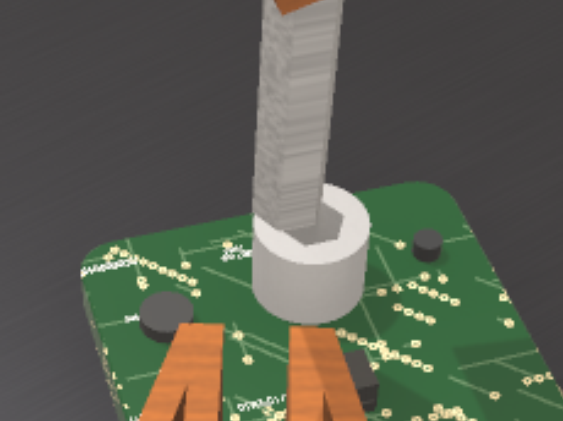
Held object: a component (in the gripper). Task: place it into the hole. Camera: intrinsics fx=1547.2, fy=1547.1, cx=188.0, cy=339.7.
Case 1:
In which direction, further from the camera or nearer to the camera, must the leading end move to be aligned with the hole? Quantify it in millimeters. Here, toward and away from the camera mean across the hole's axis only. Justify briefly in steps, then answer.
Leading end at [287, 208], hole at [311, 222]
Gap along the axis ≈ 13.8 mm
Pushed straight in, it lands at [282, 288]
Its miss has a component of 67.5 px nearer to the camera
Scale that way ≈ 5.68 px/mm
Offset = 67.5 / 5.68 = 11.9 mm
Answer: Further, 11.9 mm

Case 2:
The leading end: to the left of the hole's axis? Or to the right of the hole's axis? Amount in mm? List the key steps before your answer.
Leading end at [287, 208], hole at [311, 222]
Gap along the axis ≈ 13.8 mm
Pushed straight in, it lands at [282, 288]
Its miss has a component of 24.8 px to the left
Scale that way ≈ 7.92 px/mm
Offset = 24.8 / 7.92 = 3.1 mm
Answer: Left, 3.1 mm

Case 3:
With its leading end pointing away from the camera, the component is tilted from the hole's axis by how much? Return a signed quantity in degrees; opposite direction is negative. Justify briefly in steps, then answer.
Leading end at [287, 208]
20 mm back along its center line: [297, 81]
If it were straight, that would be at [294, 74]
The difference has a component of 6.5 px nearer to the camera
At about 6.0 px/mm, that's 6.5 / 6.0 = 1.1 mm
Its top leans asin(1.1 / 20) = 3° that way, so its leading end points further from the camera
Answer: 3
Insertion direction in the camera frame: [0.01, 0.65, 0.76]
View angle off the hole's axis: 45°
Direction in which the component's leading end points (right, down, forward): [0.00, 0.61, 0.79]
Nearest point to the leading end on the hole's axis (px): [317, 141]
